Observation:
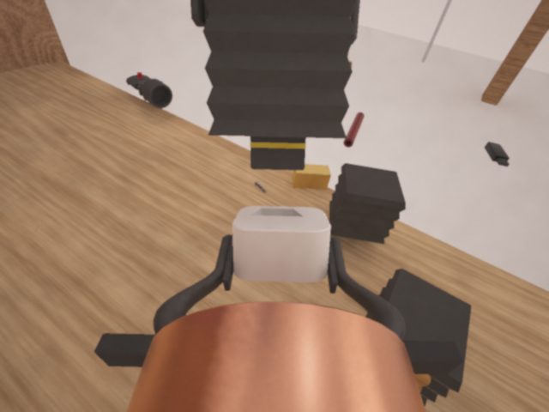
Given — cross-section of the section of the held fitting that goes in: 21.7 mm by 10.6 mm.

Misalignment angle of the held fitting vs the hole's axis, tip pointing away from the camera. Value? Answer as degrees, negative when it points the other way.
0
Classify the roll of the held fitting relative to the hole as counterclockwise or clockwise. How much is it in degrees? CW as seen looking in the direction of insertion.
0°
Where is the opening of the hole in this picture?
(277, 212)
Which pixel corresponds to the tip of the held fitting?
(277, 168)
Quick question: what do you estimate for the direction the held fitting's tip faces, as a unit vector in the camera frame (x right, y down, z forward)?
[-0.02, 0.96, 0.27]
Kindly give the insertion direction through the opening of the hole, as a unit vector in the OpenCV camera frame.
[-0.02, 0.96, 0.27]
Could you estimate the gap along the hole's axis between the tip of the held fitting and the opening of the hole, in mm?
19.3 mm
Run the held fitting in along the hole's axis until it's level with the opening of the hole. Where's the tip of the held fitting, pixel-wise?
(276, 212)
